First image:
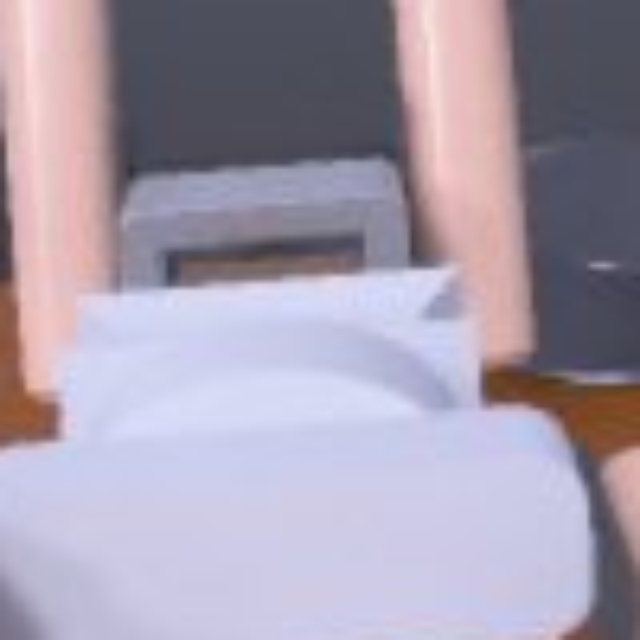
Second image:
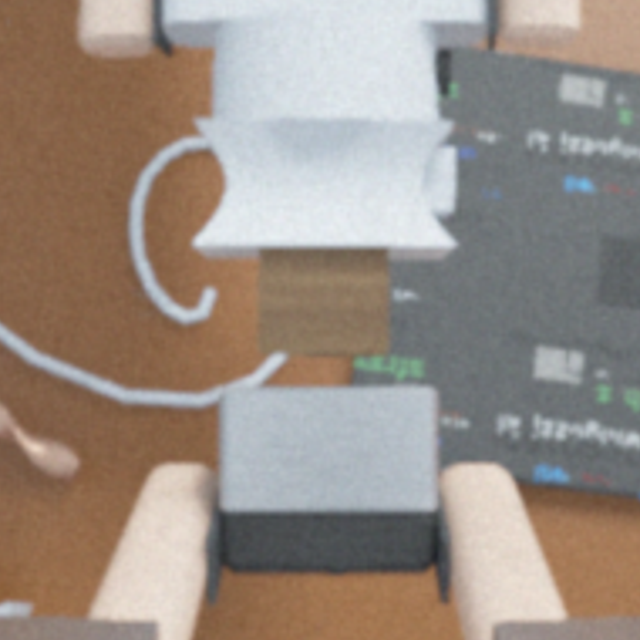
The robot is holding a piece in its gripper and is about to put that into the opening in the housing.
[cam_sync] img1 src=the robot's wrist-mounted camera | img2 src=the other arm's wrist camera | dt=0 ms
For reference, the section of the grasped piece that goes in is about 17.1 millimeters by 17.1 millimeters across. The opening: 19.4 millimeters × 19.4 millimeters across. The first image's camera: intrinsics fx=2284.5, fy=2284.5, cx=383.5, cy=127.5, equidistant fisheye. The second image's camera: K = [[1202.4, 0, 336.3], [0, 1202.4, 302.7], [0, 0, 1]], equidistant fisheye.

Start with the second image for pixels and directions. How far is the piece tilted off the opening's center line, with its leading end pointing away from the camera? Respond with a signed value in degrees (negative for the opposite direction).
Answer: 0

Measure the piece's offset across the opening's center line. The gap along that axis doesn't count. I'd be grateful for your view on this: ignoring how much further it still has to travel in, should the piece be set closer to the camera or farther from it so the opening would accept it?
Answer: farther

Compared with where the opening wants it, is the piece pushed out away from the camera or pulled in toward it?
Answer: Pulled in

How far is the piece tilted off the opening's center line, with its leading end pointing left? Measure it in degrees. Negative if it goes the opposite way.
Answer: 0
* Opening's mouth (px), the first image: [272, 341]
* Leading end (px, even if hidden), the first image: [278, 344]
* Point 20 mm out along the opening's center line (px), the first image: [271, 406]
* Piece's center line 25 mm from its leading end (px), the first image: [276, 428]
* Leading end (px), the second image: [324, 356]
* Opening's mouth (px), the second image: [329, 388]
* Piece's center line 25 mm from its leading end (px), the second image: [324, 175]
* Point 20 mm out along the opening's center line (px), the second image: [329, 243]
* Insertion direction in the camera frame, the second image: [0.00, 1.00, -0.05]
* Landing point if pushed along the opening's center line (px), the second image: [324, 388]
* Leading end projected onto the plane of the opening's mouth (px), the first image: [278, 331]

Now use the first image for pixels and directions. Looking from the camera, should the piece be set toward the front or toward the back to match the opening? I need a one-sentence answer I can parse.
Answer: It should be set toward the back.

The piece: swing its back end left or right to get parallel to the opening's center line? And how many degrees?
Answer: 0 deg
